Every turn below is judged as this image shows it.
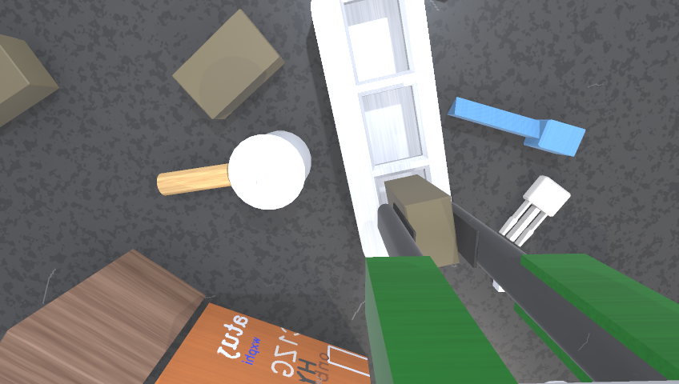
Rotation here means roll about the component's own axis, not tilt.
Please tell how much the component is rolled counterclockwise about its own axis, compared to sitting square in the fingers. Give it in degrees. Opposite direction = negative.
+12
